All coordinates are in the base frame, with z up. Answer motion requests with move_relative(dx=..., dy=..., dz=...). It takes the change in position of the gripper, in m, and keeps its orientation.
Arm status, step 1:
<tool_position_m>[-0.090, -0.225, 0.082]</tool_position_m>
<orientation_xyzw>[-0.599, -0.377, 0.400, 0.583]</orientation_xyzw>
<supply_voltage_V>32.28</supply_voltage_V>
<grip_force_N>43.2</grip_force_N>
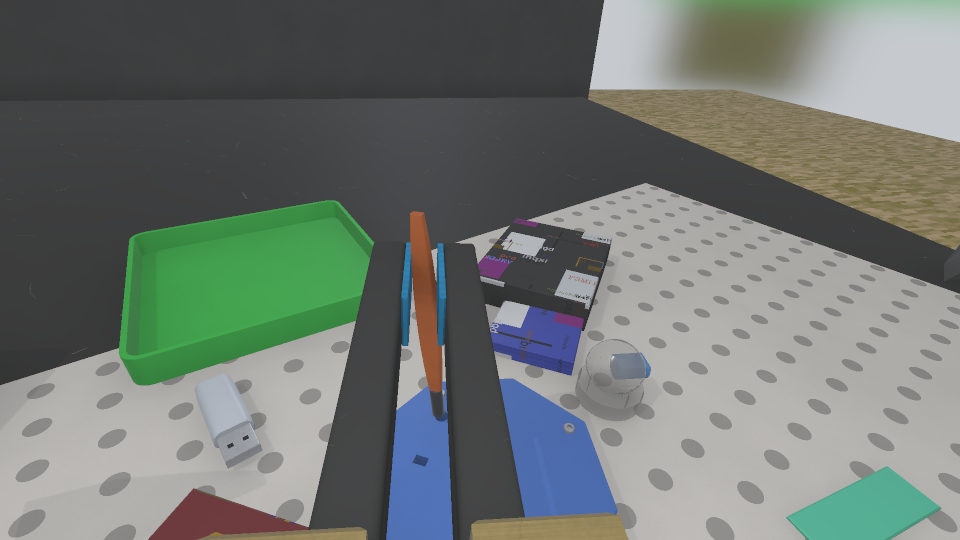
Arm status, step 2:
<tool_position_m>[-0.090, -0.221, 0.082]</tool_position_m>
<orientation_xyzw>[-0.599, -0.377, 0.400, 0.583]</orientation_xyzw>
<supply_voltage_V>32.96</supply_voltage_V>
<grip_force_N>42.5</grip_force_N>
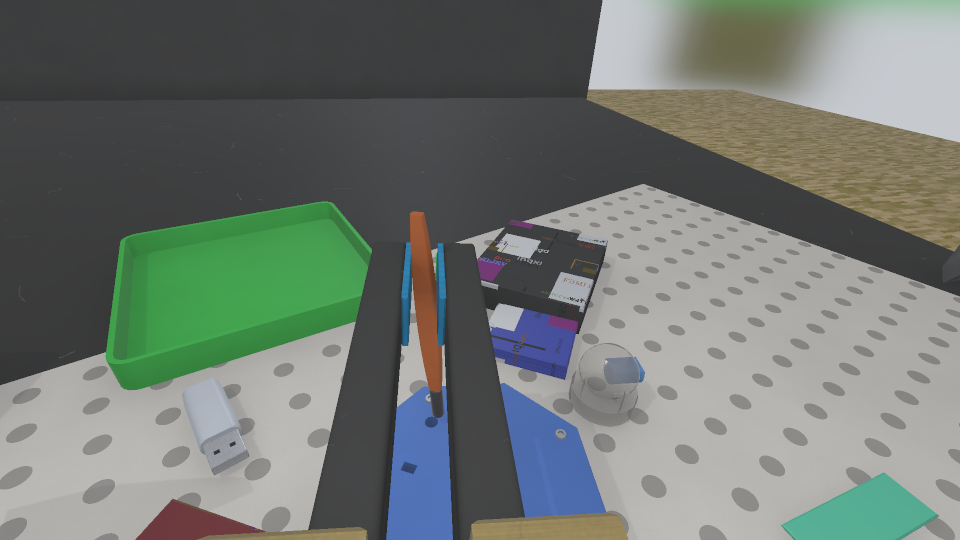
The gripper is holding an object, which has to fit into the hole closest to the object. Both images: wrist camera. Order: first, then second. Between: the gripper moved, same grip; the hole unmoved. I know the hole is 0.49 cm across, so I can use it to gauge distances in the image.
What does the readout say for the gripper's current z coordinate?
0.082

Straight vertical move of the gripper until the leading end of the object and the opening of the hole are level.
move_relative(dx=0.000, dy=0.000, dz=-0.004)
